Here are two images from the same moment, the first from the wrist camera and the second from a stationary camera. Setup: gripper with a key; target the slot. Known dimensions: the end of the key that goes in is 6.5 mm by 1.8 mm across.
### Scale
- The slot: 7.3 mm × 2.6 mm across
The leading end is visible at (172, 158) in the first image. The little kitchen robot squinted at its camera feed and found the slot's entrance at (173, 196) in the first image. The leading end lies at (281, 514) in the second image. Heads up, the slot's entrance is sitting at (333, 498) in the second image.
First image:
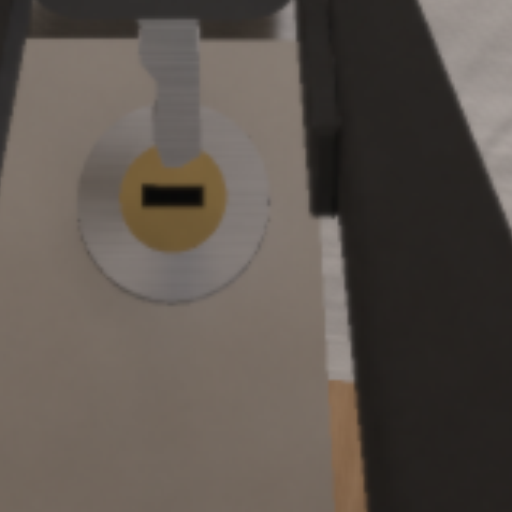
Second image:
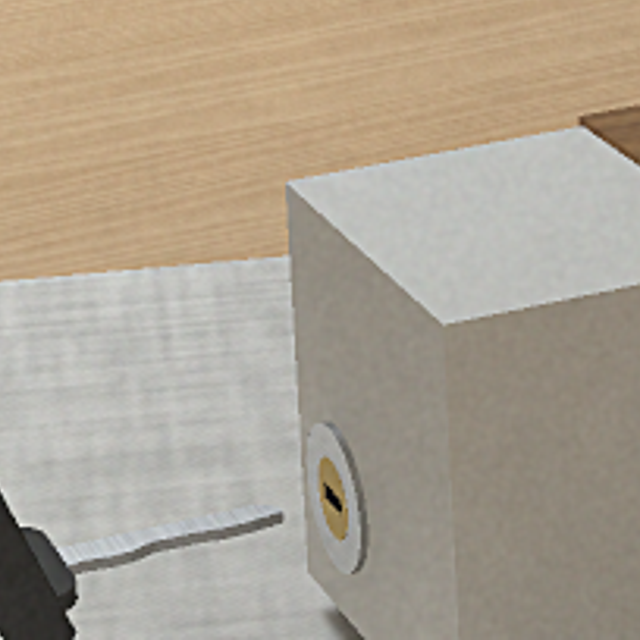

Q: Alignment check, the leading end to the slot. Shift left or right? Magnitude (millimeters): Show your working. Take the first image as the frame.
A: Leading end at (172, 158), slot at (173, 196)
Gap along the axis ≈ 8.2 mm
Pushed straight in, it lands at (173, 189)
Its miss has a component of 0.8 px right
Scale that way ≈ 8.59 px/mm
Offset = 0.8 / 8.59 = 0.1 mm
Answer: left, 0.1 mm

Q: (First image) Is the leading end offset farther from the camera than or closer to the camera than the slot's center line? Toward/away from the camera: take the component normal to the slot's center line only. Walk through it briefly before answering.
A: The first image: leading end at (172, 158), slot at (173, 196)
The second image: leading end at (281, 514), slot at (333, 498)
Let g be the gap along the axis, d the offset away from the first image's camera, and s the offset to the right in the first image
s ≈ 0.1 mm
In the first image it looks 3.8 mm out along the axis: 0.38 g + 0.92 d = 3.8
In the second image it looks 8.0 mm out along the axis: 0.95 g + 0.11 d + 0.28 s = 8.0
Solving: g = 8.3 mm, d = 0.7 mm
Answer: farther

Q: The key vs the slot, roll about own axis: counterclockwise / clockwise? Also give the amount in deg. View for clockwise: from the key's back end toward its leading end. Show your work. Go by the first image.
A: Across its leading end, its midline runs from (163, 158) to (180, 158)
Matched to the slot, that would run from (163, 158) to (180, 158)
So it's rolled about 0°
Answer: 0°

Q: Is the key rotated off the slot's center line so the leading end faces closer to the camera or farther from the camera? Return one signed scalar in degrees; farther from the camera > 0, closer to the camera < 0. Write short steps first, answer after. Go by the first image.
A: If it were straight, the key would be seen about 24° from end-on
It's seen about 24° from end-on
Its back end leans 24 - 24 = 0°
Answer: 0
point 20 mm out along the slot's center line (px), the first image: (169, 116)
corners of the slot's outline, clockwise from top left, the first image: (142, 184), (204, 184), (204, 207), (141, 207)
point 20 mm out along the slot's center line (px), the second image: (205, 527)
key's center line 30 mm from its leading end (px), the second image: (86, 558)
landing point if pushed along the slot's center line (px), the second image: (333, 502)
